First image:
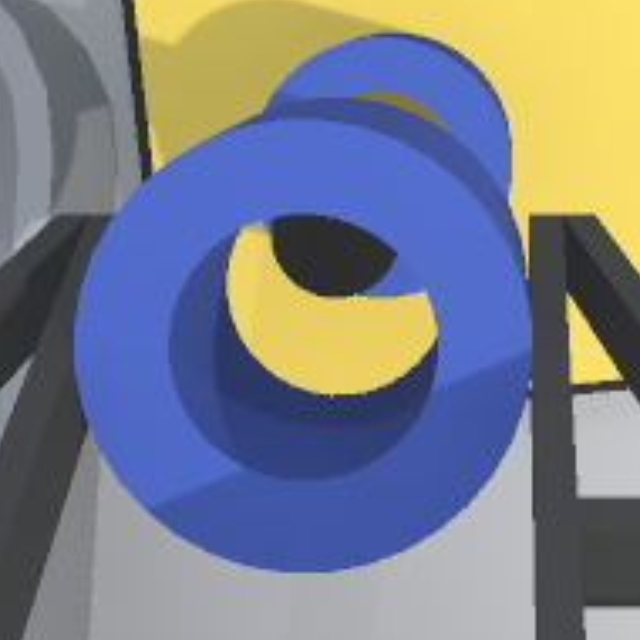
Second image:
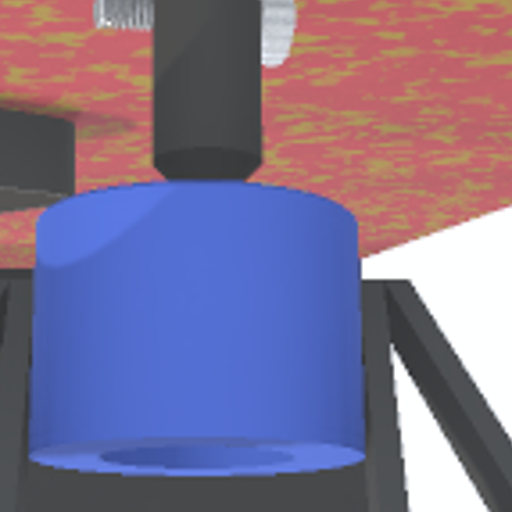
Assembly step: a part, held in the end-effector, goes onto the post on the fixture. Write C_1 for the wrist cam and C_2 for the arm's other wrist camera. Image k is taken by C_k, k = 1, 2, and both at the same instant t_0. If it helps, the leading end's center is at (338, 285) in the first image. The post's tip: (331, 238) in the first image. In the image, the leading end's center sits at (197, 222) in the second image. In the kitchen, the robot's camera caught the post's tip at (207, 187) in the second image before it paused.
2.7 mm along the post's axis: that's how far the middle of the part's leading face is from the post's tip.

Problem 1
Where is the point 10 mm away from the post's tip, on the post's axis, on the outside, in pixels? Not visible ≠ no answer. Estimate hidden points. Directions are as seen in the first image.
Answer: (307, 273)
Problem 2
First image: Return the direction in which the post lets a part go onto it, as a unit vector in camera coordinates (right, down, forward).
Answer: [0.00, -0.05, 1.00]
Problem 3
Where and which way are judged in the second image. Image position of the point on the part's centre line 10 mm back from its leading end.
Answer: (196, 392)
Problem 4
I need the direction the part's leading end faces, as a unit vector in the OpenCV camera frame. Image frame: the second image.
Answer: [0.00, -0.94, 0.34]
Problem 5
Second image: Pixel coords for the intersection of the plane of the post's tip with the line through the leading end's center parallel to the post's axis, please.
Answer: (197, 178)
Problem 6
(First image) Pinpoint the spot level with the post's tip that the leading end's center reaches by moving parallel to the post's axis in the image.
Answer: (343, 275)
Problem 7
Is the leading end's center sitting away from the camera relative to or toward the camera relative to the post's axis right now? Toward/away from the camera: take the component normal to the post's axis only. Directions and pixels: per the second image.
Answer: toward
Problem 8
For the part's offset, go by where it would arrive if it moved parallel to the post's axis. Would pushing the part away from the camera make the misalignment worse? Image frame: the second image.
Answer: No
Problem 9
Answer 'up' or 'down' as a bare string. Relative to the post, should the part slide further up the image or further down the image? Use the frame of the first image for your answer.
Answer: up
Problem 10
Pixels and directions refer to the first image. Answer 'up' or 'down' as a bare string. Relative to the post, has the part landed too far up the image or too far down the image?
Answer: down
